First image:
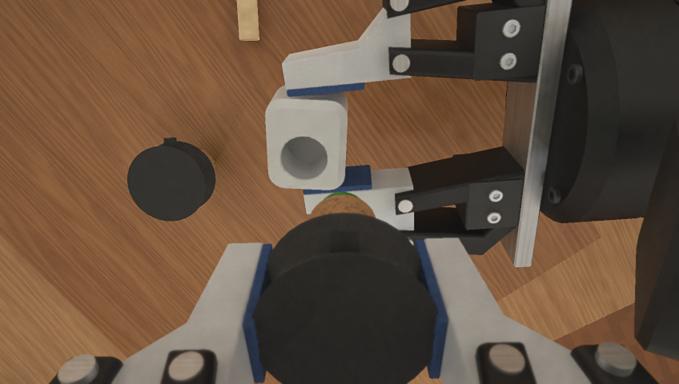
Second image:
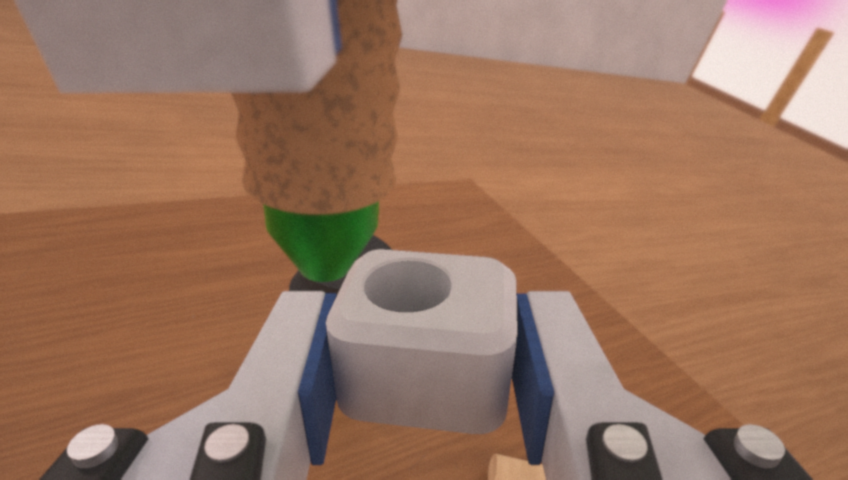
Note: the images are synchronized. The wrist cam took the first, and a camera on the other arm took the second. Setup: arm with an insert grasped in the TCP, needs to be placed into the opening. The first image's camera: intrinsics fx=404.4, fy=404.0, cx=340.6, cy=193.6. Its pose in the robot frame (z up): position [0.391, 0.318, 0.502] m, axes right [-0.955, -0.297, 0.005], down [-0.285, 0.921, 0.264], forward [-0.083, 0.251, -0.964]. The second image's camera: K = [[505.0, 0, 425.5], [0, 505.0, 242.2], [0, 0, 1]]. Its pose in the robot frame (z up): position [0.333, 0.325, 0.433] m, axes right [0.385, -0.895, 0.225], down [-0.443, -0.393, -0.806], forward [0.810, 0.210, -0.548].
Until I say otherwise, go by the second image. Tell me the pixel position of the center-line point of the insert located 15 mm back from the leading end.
(320, 162)
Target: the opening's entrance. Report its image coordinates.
(407, 282)
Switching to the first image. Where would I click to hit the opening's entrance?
(304, 159)
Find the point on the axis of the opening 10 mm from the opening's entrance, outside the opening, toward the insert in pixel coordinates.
(300, 173)
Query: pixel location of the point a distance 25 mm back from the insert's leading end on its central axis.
(343, 250)
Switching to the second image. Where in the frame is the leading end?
(325, 266)
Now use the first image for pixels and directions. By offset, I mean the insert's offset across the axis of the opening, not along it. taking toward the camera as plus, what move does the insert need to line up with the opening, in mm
+7.7 mm
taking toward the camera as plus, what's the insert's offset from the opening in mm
-7.7 mm
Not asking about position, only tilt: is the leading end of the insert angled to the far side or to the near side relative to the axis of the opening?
far side
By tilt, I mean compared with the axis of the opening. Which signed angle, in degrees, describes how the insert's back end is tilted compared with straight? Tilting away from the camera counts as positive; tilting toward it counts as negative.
-5°
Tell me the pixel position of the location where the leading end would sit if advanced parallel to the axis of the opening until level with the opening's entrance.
(342, 187)
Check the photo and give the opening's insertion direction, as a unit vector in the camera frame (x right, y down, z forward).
[0.02, -0.48, 0.88]
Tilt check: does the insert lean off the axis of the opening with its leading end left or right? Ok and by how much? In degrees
1° left
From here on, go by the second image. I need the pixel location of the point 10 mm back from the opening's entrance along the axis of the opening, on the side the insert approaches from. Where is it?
(406, 229)
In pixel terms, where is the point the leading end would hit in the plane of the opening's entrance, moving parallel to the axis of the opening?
(332, 326)
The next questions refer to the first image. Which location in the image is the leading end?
(341, 203)
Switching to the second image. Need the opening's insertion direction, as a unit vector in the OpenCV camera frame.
[0.00, 0.85, 0.52]
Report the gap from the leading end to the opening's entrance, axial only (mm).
10.3
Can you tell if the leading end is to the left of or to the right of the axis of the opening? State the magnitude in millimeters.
11.7 mm left
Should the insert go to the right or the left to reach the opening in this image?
The right
